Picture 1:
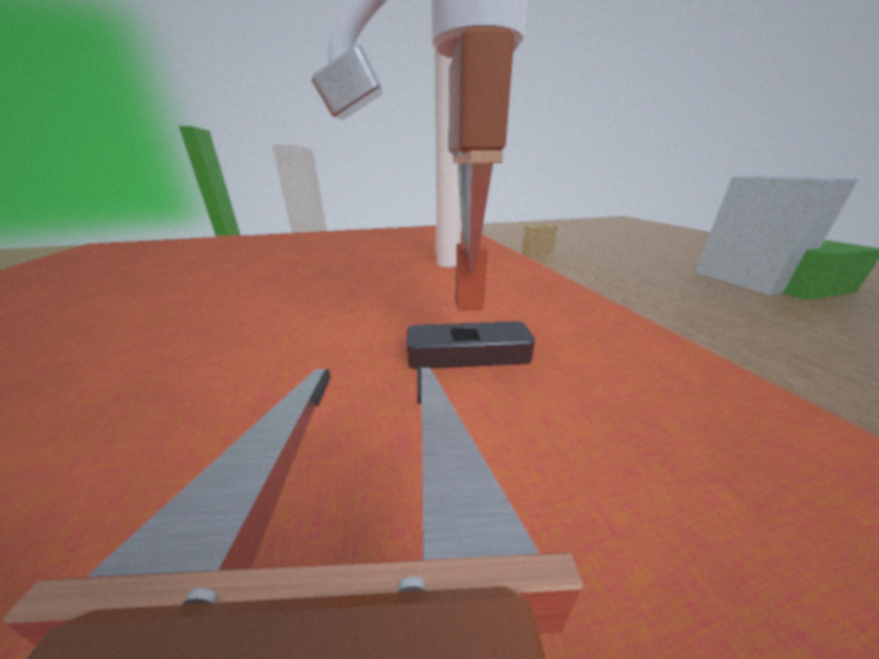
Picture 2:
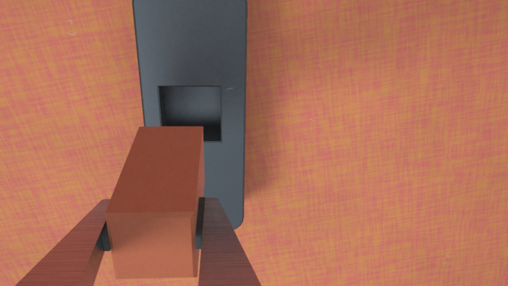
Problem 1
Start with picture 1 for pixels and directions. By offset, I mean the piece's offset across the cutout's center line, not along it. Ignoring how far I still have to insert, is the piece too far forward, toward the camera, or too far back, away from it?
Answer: It's too far forward.
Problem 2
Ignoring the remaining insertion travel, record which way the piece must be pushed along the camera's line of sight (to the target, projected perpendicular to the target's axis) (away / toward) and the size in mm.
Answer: Away, 3.9 mm
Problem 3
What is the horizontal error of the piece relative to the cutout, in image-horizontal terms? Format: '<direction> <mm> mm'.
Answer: right 2.4 mm
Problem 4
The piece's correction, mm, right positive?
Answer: -2.4 mm
